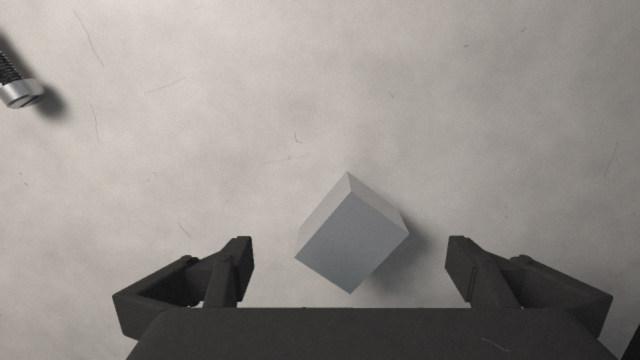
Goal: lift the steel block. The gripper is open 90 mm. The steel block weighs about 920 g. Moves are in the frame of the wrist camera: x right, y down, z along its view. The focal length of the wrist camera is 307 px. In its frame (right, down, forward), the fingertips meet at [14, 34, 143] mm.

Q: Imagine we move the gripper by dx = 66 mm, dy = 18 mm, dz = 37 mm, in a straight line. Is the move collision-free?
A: Yes.
